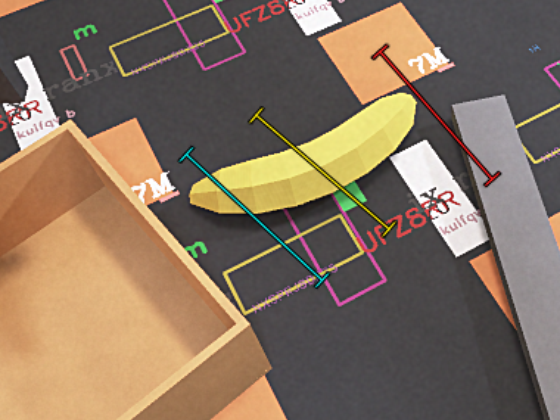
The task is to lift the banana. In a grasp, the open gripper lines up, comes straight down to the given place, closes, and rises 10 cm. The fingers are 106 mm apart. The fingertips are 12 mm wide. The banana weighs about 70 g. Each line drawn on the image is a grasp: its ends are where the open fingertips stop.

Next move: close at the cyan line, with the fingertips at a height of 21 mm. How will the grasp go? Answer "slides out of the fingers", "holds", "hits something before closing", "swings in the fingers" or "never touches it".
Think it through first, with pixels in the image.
Open fingertips: (186, 154) and (322, 280)
Way in: clear.
The fingers overlap it by 5 mm from their tips.
They meet a corner or a slope.
That's too steep for friction to hold.
Answer: slides out of the fingers
